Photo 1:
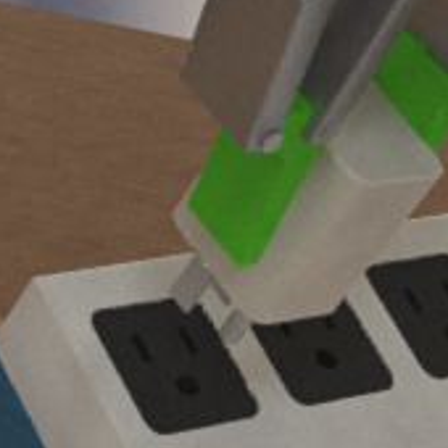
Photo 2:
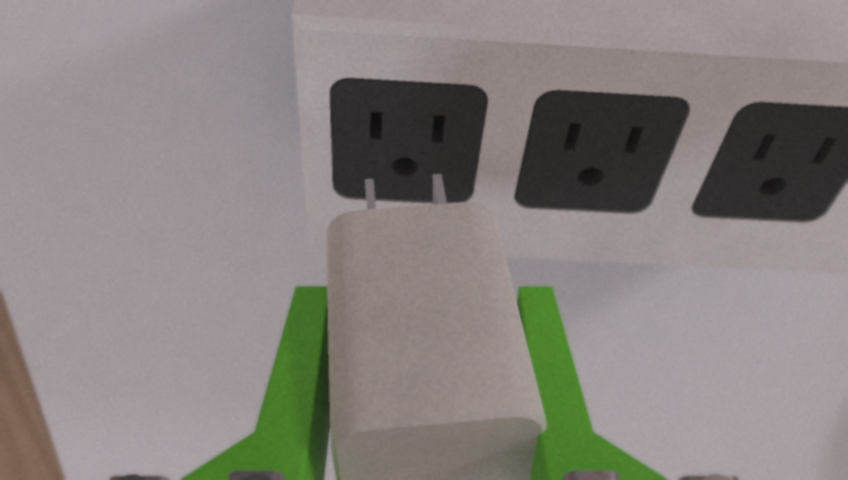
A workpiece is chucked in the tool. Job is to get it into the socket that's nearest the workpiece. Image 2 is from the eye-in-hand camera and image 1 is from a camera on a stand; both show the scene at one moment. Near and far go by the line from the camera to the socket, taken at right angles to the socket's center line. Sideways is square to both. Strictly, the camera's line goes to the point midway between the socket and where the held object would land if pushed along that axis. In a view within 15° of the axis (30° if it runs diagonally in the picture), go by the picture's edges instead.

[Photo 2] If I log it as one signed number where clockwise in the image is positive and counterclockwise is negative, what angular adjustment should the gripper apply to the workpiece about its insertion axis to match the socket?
4°
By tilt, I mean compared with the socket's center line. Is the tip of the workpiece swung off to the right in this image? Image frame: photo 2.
No.
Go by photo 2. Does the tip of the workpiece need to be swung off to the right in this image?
Yes.
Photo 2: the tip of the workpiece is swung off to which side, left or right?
left
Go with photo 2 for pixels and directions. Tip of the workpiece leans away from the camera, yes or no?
Yes
